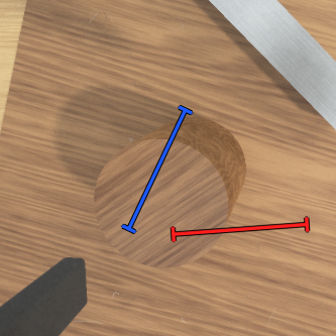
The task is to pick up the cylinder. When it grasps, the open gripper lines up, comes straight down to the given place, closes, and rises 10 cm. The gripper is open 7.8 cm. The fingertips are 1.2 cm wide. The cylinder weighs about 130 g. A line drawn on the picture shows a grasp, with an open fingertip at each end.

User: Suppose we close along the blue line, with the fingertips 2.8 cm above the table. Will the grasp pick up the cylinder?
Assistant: Yes.
